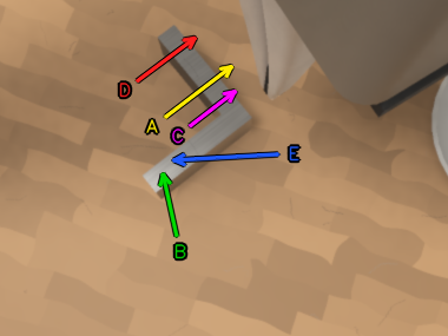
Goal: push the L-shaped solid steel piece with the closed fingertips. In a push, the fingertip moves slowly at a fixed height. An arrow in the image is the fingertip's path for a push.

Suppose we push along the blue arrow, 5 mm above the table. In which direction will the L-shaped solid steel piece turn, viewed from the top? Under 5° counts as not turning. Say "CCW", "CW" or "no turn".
CW
